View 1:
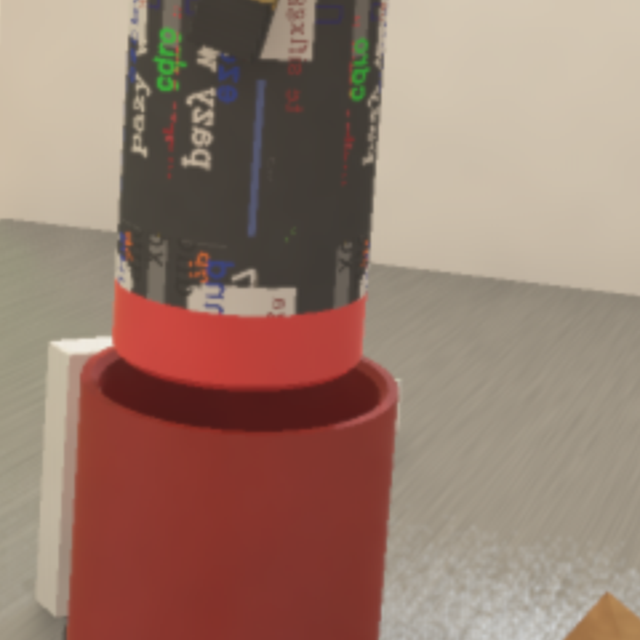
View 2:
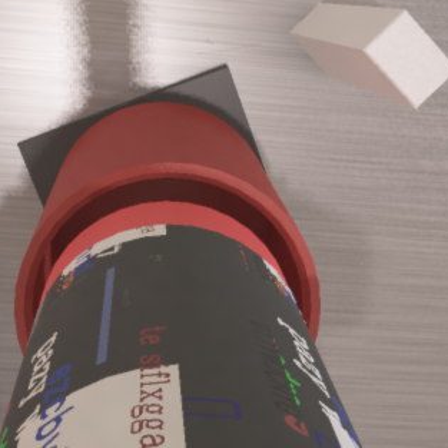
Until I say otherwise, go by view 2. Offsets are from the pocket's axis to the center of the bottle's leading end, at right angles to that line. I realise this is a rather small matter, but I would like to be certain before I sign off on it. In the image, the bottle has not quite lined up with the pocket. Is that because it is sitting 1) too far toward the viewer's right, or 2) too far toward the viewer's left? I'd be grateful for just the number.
2
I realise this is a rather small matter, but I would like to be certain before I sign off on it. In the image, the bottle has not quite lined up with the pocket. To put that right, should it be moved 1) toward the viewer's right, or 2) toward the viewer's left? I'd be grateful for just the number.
1
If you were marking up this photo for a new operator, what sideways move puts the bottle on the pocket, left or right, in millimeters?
Right, 0.6 mm
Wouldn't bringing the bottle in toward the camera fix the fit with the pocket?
No
